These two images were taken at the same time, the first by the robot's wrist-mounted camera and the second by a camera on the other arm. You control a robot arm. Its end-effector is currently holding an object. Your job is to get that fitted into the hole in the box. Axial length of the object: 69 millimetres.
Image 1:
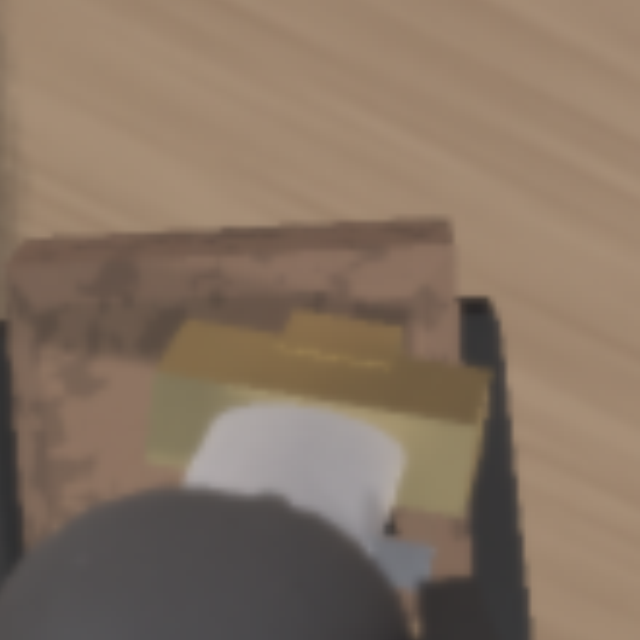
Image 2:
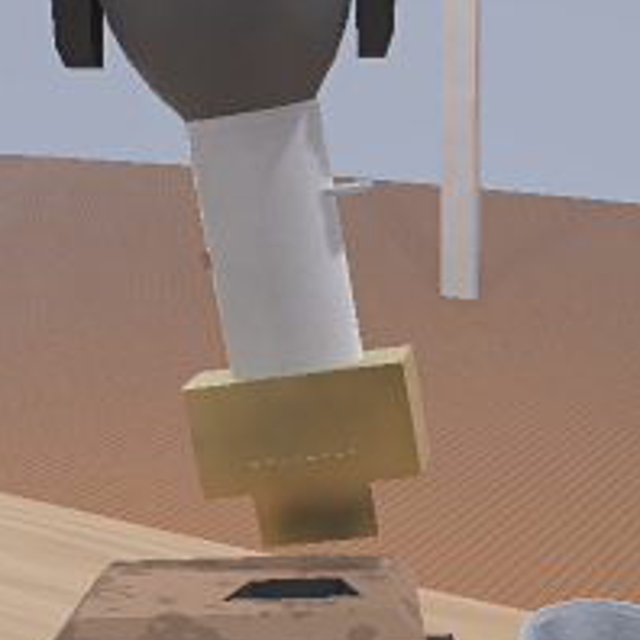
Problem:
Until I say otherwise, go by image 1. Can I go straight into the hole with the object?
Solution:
Not yet. Tilt the object's back end 8 degrees right and 8 degrees up in the image, pivoting on its tip. Twist it 11 degrees counterclockwise, as seen from its back end. Move the object 3 mm left and 10 mm down in the image. Then push it straight in.
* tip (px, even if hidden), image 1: (343, 362)
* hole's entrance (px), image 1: (308, 486)
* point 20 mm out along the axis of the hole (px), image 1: (302, 560)
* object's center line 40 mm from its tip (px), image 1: (243, 596)
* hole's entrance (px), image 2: (293, 588)
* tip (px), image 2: (327, 530)
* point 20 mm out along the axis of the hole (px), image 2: (284, 364)
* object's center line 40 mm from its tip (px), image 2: (250, 111)
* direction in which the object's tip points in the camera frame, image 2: [0.15, 0.95, 0.29]
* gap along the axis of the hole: 3 mm
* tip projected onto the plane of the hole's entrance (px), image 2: (329, 564)
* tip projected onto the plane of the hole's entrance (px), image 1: (344, 353)
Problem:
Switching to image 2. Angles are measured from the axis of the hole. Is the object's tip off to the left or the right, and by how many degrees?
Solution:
The right, 8°
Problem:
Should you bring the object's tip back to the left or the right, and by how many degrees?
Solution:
The left, 8°
